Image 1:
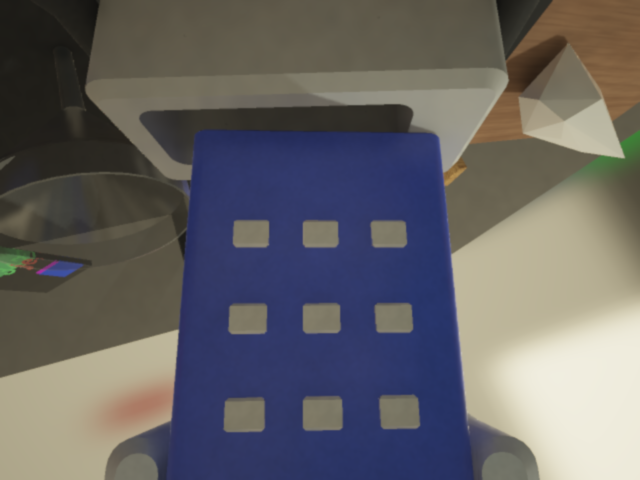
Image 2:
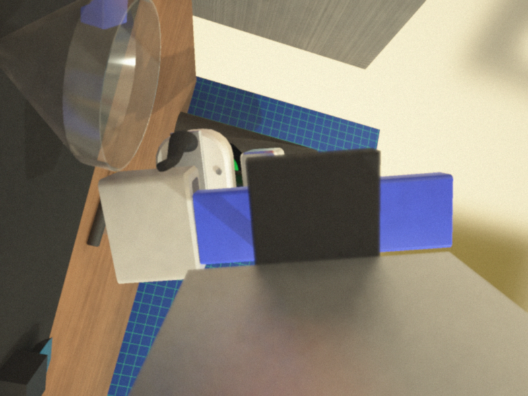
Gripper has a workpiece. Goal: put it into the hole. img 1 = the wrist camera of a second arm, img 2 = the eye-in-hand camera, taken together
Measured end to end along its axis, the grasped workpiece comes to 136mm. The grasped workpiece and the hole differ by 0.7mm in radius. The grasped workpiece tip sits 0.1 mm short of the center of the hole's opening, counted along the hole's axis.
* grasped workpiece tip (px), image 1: (317, 154)
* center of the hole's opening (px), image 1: (280, 138)
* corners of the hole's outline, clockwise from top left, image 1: (131, 111), (417, 103), (398, 160), (176, 165)
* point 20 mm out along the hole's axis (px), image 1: (278, 258)
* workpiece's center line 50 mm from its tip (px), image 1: (320, 472)
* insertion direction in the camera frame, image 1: [-0.01, -0.96, 0.27]
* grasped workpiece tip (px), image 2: (199, 226)
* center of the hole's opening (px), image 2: (199, 214)
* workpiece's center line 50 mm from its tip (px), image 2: (288, 220)
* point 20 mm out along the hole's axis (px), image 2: (234, 211)
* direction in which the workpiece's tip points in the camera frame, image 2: [-1.00, 0.07, 0.02]
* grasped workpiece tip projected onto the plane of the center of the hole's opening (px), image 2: (198, 226)
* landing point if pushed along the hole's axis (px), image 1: (317, 153)
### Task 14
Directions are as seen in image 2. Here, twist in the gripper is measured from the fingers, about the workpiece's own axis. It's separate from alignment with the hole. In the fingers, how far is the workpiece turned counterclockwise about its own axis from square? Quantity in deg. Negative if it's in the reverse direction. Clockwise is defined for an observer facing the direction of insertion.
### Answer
-4.4
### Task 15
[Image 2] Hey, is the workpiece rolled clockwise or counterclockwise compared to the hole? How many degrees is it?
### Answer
clockwise, 4.4°
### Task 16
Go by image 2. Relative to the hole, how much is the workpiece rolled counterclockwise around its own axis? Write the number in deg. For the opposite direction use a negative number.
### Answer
-4.4
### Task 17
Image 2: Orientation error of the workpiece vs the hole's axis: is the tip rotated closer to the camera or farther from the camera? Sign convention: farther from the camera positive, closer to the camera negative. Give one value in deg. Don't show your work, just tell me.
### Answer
0.0
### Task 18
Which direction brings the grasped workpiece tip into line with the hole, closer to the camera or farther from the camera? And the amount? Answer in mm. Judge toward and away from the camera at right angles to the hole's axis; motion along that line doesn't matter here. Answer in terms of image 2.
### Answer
farther, 3 mm
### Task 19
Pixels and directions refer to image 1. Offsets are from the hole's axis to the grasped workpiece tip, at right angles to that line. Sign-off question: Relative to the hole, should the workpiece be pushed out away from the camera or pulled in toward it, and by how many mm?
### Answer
In toward the camera, 5 mm
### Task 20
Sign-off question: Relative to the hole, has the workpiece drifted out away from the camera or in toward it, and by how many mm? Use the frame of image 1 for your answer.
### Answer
Out away from the camera, 5 mm
